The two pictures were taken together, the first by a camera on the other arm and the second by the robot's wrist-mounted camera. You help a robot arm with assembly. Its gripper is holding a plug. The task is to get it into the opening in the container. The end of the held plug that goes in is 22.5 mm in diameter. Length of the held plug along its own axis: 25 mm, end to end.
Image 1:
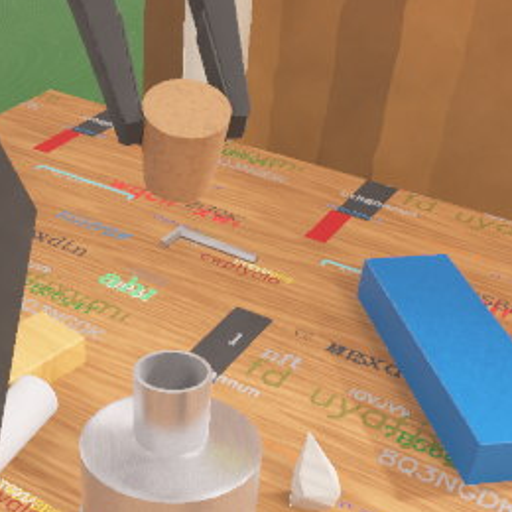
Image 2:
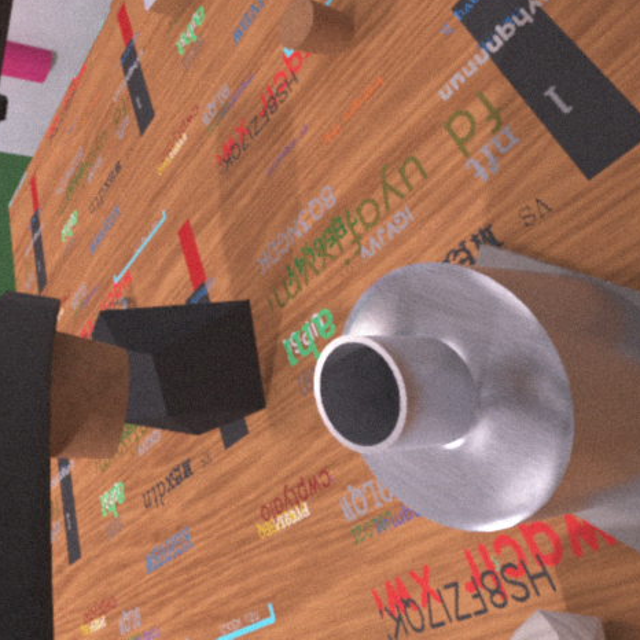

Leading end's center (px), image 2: [117, 402]
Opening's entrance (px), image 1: [172, 370]
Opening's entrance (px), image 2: [357, 392]
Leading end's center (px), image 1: [177, 178]

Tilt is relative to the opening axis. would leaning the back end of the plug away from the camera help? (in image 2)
no

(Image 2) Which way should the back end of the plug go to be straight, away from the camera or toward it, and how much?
Toward the camera, 21 degrees.
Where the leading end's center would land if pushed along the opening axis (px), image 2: [356, 391]
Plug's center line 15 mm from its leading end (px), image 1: [182, 137]
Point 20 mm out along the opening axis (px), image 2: [296, 395]
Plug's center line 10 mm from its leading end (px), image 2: [65, 394]

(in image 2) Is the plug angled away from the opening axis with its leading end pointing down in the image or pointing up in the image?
Down
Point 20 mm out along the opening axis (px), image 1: [174, 318]
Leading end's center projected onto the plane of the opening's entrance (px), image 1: [171, 371]
